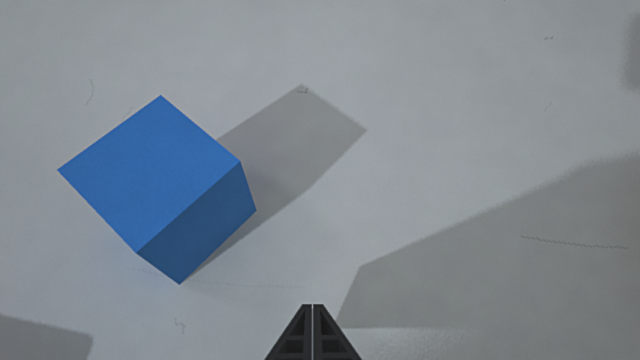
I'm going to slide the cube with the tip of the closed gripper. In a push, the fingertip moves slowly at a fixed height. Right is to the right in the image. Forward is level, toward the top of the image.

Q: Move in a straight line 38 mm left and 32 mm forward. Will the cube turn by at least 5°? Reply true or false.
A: false
